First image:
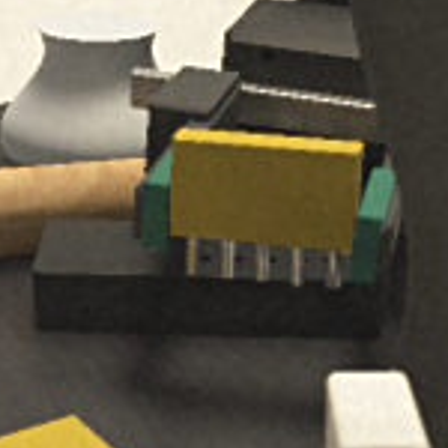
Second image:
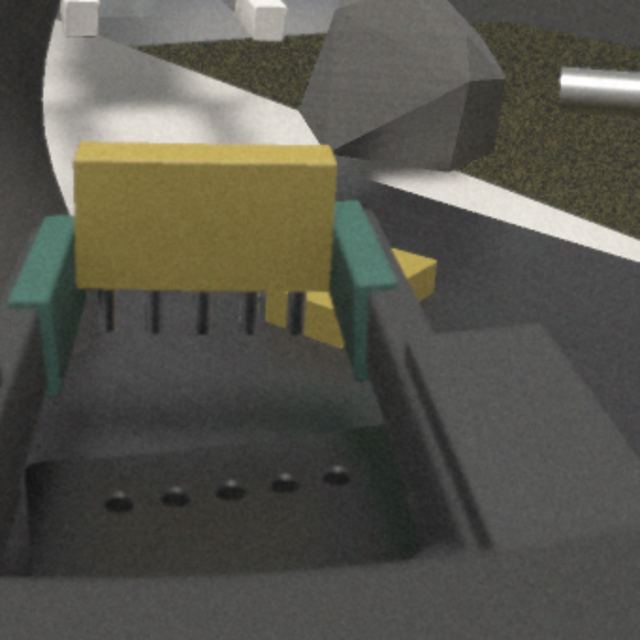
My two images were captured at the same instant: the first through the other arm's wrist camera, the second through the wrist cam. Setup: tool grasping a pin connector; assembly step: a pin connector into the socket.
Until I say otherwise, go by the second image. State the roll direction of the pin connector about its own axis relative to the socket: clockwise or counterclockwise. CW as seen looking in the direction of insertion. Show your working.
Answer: Across its lower end, its midline runs from (99, 328) to (303, 331)
Matched to the socket, that would run from (99, 338) to (299, 321)
So it's rolled about 12° clockwise
So: clockwise
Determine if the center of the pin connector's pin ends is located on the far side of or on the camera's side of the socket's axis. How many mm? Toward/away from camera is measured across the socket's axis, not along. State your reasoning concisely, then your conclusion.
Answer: The second image: lower end at (201, 330), socket at (230, 490)
The first image: lower end at (261, 278), socket at (267, 258)
Let g be the gap along the axis, d the offset away from the second image's camera, and s the offset to the right in the second image
s ≈ -5.0 mm
In the second image it looks 27.4 mm out along the axis: 0.81 g + 0.59 d + 0.01 s = 27.4
In the first image it looks -4.6 mm out along the axis: 0.92 g - 0.39 d + 0.07 s = -4.6
Solving: g = 9.5 mm, d = 33.4 mm
So: 33.4 mm to the far side
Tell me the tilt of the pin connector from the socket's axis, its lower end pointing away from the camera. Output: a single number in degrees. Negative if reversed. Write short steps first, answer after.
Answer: If it were straight, the pin connector would be seen about 64° from end-on
It's seen about 60° from end-on
Its rear end leans 64 - 60 = 4° towards the camera, so its lower end points away from the camera
So: 4
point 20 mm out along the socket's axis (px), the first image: (271, 184)
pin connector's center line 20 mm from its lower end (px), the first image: (265, 194)
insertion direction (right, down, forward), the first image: [-0.02, 0.92, 0.38]
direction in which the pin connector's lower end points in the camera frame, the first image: [-0.02, 0.95, 0.32]
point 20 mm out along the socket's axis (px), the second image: (233, 371)
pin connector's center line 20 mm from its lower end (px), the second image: (203, 223)
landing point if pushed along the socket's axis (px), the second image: (201, 378)
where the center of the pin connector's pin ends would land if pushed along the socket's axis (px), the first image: (260, 316)
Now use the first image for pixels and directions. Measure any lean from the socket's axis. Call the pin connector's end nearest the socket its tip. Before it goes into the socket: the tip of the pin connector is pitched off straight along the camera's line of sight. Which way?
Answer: Toward the lens
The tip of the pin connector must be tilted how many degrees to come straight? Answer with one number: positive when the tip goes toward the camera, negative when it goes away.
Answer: -3°
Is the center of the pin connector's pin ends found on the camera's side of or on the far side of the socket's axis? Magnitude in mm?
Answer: 34.0 mm to the camera's side
